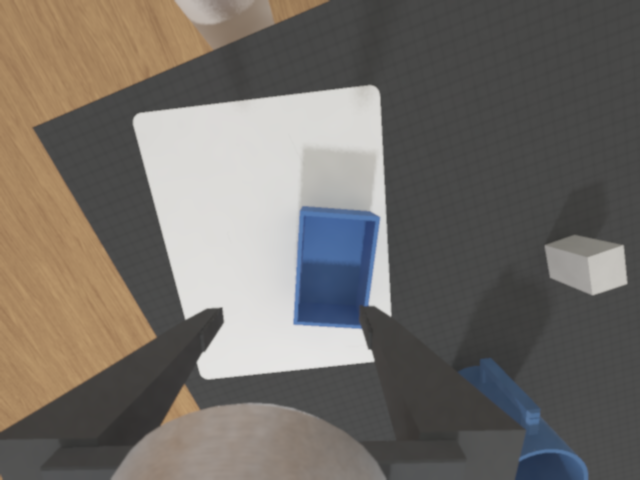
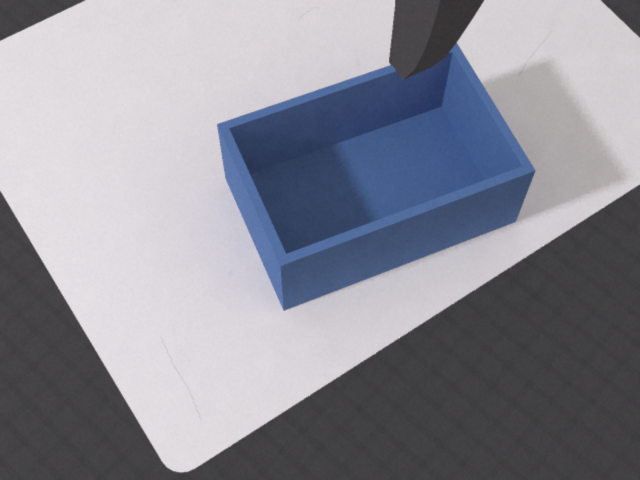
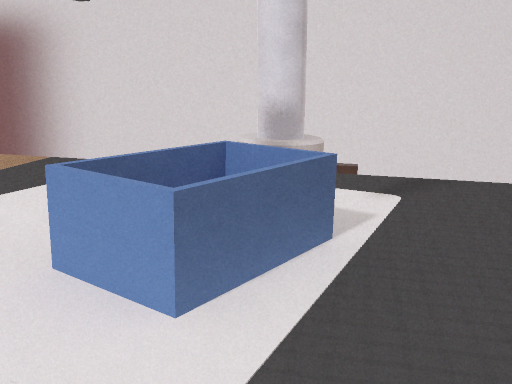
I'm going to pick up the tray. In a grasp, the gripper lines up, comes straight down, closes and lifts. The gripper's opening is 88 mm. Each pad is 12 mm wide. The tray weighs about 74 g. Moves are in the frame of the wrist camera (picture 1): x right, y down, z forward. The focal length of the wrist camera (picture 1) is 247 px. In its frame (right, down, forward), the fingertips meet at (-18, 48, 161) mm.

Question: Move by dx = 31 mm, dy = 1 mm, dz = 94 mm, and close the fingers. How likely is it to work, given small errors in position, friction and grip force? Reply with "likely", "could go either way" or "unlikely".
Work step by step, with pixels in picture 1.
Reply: Open fingertips: (290, 287) and (375, 286)
Their height above the table: 25 mm
Way in: clear.
The fingers overlap it by 19 mm from their tips.
Width at the pads: 72 mm
Once gripped, the pads press on it about 5° from head-on.
Weight: about 74 g
Center of mass: (332, 264), 23 mm horizontally from the middle of where it's gripped
The pads can hold that.
Answer: likely

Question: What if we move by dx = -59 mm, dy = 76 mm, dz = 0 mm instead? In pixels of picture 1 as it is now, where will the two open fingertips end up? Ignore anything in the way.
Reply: (132, 432) and (268, 429)

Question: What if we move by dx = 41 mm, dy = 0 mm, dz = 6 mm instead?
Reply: (288, 311) and (417, 310)

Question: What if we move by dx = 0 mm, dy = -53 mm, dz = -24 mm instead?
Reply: (207, 232) and (366, 230)

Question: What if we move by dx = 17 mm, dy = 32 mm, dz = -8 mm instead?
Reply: (246, 370) and (387, 368)
